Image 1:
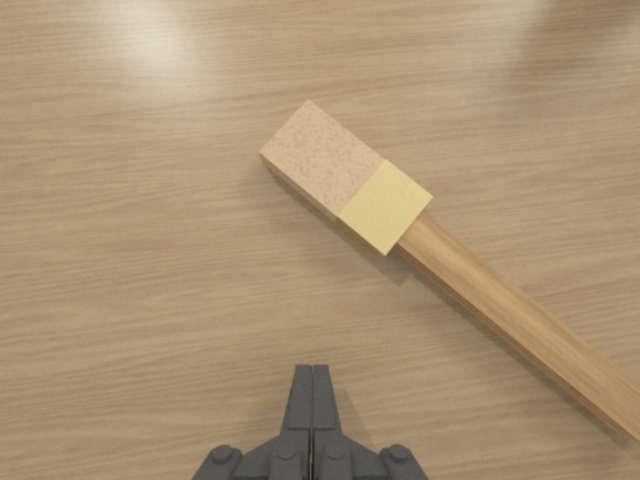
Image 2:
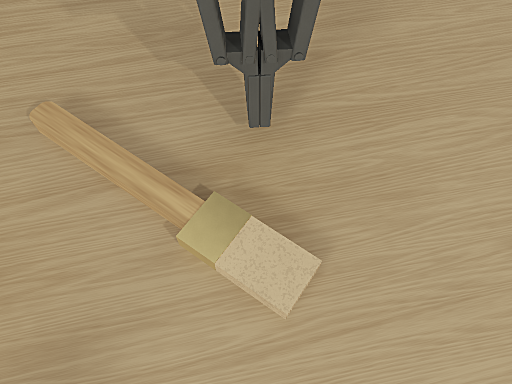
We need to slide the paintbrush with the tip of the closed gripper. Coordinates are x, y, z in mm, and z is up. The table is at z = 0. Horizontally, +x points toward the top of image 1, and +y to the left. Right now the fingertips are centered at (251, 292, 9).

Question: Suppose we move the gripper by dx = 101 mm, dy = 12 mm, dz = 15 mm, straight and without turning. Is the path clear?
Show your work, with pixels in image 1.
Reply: Path of the gripper's tip: (311, 393) to (281, 138)
Height above the table: 9 mm to 24 mm
Nothing is in the way.
Answer: Yes.

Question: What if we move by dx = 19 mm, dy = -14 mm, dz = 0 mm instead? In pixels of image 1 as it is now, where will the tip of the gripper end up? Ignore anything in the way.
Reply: (347, 342)

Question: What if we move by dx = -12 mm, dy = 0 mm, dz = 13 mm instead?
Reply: (311, 443)
